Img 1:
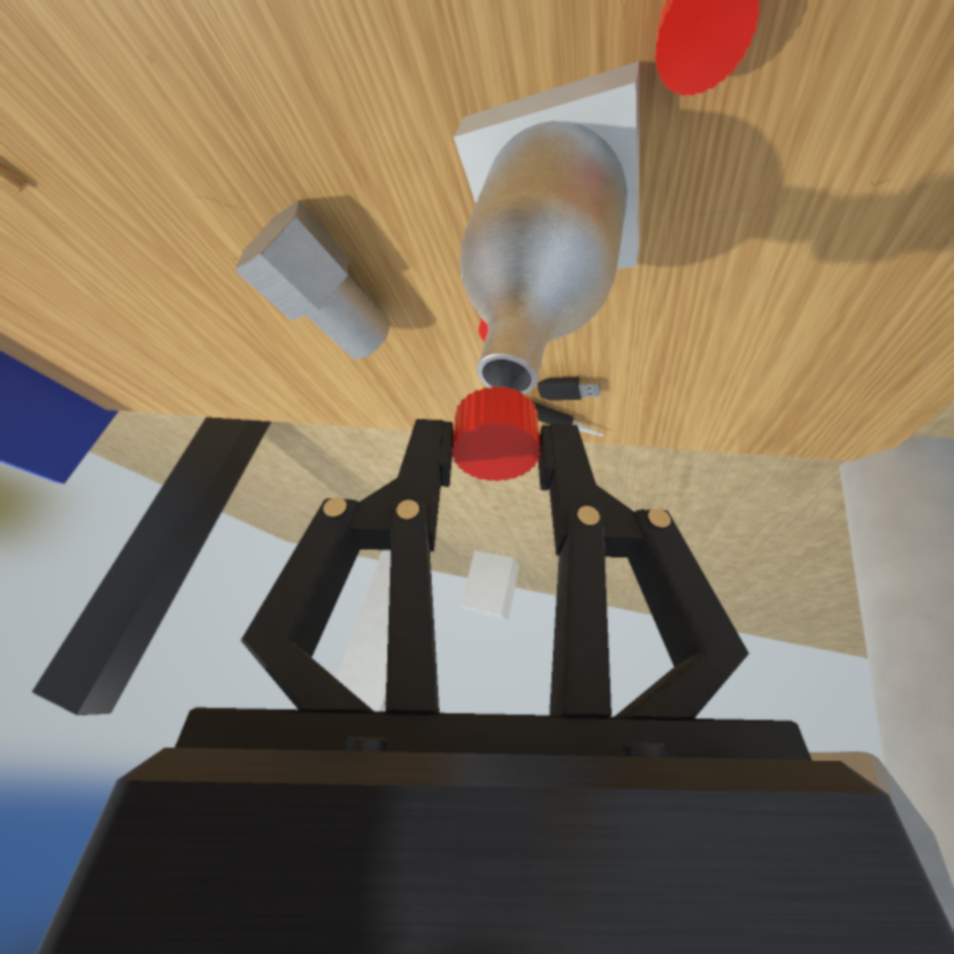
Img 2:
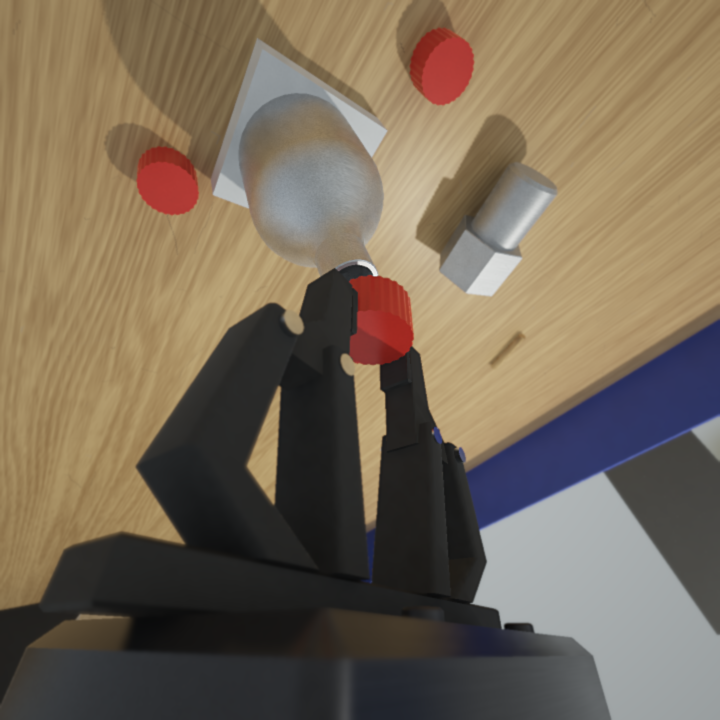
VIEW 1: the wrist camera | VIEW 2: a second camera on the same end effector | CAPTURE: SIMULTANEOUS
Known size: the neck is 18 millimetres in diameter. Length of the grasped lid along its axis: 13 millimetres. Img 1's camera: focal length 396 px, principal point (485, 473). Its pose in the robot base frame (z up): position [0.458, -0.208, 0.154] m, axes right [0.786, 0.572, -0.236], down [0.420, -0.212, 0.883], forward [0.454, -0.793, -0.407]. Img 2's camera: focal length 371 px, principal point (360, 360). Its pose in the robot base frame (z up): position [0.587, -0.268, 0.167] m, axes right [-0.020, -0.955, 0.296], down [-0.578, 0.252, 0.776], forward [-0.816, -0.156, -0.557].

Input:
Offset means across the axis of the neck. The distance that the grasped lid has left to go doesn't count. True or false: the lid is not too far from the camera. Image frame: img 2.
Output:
True

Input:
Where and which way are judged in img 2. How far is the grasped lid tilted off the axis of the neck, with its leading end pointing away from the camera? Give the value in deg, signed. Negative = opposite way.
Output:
7.5

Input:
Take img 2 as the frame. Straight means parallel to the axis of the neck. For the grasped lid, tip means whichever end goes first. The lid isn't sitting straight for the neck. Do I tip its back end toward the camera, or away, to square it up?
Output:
Away
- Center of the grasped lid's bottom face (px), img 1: (495, 418)
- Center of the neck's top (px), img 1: (506, 376)
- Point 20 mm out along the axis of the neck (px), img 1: (490, 435)
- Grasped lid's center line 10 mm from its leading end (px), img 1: (496, 444)
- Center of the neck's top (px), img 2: (352, 283)
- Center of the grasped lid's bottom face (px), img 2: (371, 306)
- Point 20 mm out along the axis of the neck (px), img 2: (371, 328)
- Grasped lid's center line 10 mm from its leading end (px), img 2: (371, 330)
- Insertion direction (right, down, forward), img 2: [-0.30, -0.78, 0.56]
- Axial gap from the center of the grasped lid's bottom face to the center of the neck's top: 12.8 mm
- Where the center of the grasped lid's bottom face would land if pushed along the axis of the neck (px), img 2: (358, 278)
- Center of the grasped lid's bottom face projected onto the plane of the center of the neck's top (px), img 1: (505, 382)

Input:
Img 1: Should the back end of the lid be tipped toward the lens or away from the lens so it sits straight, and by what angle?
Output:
Away from the lens, 14.7°

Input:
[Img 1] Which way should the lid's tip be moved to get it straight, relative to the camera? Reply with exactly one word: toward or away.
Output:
toward
